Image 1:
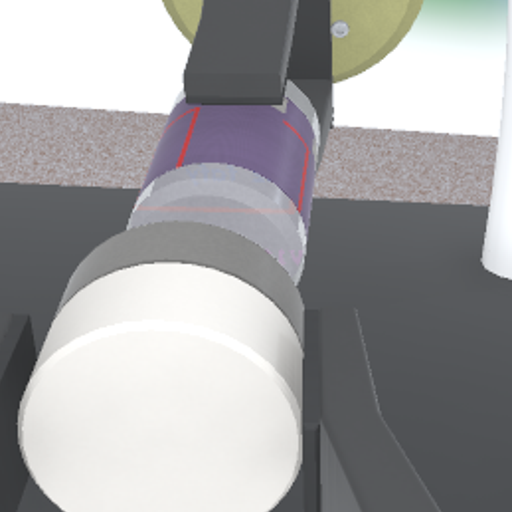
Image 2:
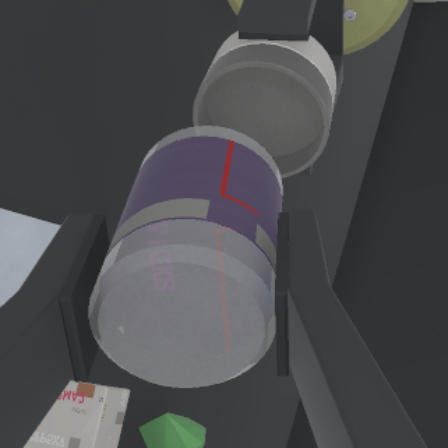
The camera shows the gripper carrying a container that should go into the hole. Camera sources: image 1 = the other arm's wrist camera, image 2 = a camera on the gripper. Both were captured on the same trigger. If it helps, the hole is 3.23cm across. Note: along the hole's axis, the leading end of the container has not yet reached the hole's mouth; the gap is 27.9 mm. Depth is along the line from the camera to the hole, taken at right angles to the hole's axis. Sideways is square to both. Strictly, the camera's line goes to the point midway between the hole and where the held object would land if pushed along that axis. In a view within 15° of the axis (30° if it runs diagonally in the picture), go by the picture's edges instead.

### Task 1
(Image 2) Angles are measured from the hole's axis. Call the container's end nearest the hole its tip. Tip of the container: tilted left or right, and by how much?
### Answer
Left by 5°
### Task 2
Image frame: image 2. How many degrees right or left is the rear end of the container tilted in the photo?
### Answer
5° right.
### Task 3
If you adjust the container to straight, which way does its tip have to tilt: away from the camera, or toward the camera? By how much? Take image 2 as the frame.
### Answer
Toward the camera, 6 degrees
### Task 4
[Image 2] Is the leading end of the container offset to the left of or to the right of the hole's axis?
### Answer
Left
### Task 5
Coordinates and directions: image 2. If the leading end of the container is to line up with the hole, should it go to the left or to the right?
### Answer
Right
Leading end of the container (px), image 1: (212, 260)
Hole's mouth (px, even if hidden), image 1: (184, 326)
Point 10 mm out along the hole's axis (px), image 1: (192, 288)
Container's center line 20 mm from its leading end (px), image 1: (229, 194)
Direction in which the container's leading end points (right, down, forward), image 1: [-0.04, 0.54, -0.84]
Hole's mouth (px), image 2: (260, 124)
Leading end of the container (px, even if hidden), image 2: (211, 184)
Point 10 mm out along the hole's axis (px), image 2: (253, 145)
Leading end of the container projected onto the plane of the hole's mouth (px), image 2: (236, 119)
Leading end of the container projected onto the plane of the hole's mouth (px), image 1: (195, 360)
